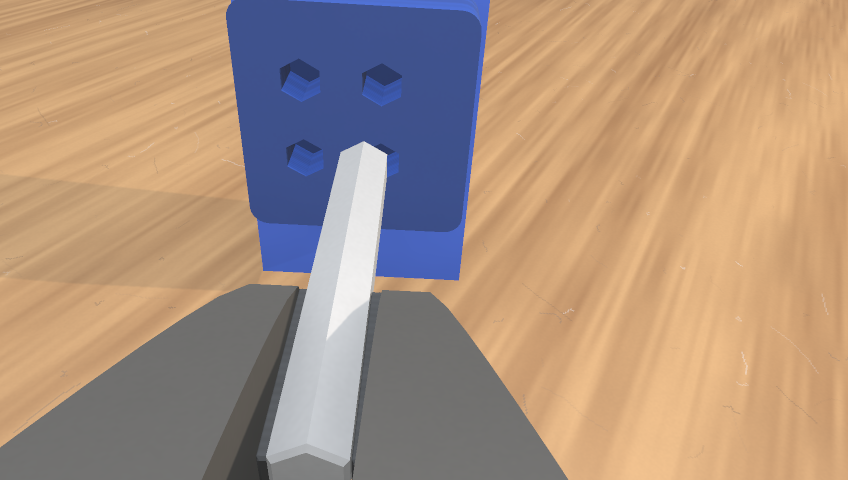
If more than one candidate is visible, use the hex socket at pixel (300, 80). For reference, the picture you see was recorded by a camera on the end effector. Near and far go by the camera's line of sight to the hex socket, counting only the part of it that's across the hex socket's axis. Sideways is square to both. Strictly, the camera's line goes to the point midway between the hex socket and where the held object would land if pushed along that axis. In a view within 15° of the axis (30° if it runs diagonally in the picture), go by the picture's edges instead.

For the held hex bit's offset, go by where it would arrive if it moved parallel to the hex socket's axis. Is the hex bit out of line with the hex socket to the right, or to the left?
right
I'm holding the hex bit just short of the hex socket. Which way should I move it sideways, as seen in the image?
Left.
